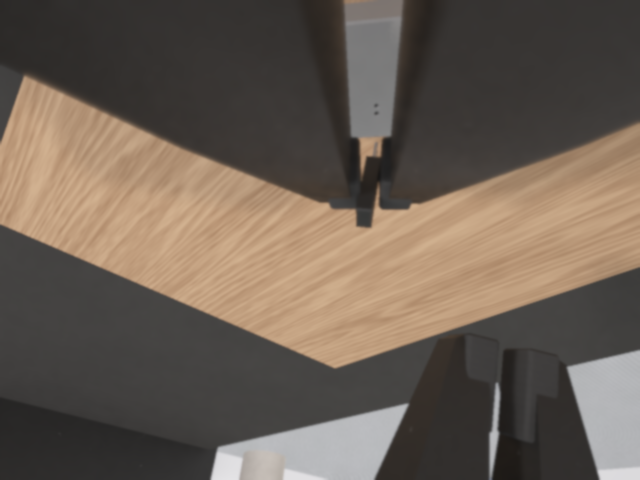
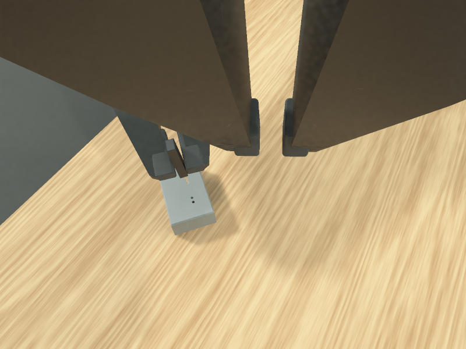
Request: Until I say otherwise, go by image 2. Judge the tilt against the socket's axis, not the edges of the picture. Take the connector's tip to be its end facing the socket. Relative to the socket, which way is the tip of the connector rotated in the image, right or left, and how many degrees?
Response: Right, 6 degrees
